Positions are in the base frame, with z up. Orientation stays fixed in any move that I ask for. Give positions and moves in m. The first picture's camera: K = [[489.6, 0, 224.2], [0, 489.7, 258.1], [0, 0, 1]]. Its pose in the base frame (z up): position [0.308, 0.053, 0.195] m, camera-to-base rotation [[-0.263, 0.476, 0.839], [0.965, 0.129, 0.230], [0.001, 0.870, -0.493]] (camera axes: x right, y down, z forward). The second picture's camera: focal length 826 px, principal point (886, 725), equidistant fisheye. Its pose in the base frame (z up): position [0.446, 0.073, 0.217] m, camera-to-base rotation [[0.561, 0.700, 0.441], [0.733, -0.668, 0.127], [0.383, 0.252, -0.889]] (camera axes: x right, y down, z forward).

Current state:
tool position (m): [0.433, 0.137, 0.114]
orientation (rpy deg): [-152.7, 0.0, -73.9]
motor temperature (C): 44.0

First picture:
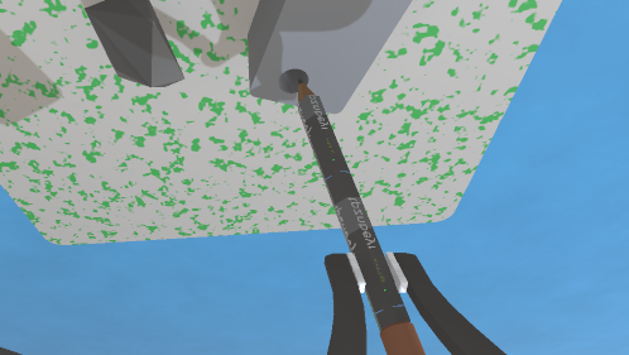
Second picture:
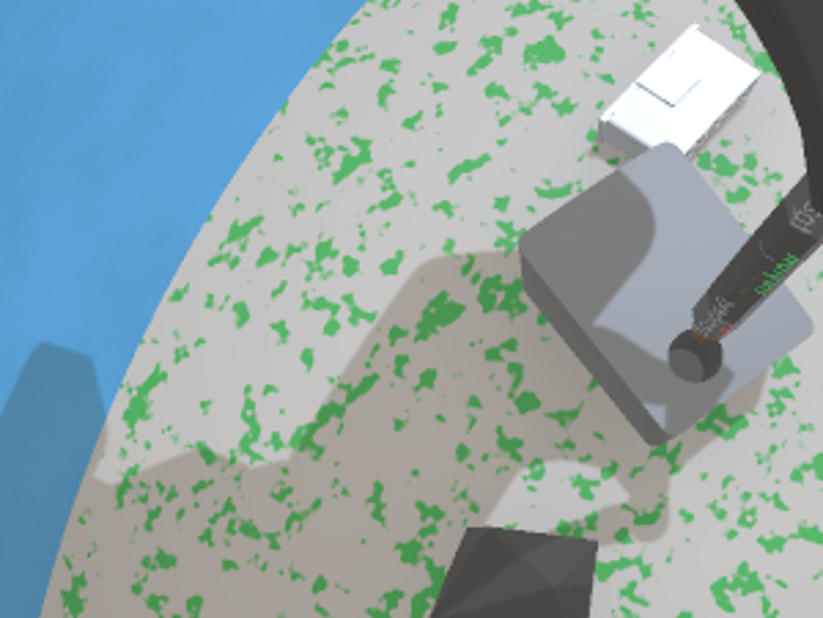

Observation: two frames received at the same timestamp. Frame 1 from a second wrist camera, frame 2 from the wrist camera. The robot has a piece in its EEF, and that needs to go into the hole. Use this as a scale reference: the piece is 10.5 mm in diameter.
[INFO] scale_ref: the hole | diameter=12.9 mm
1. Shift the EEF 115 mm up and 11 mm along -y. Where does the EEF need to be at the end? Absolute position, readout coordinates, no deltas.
[0.433, 0.126, 0.229]
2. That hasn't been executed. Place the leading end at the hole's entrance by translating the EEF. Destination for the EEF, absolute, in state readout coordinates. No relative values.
[0.436, 0.136, 0.112]
